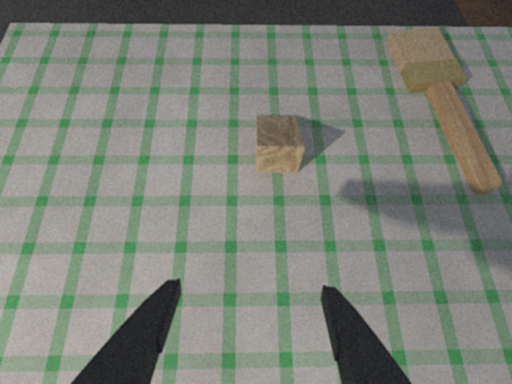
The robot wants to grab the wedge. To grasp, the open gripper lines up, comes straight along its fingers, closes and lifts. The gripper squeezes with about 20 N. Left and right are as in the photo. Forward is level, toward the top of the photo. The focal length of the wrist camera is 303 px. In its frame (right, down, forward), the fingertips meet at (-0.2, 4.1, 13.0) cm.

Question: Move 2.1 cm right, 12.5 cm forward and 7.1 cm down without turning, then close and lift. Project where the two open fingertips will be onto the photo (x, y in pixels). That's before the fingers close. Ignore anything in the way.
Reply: (241, 135) and (315, 138)

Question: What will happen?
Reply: It's held firmly, and lifts cleanly.
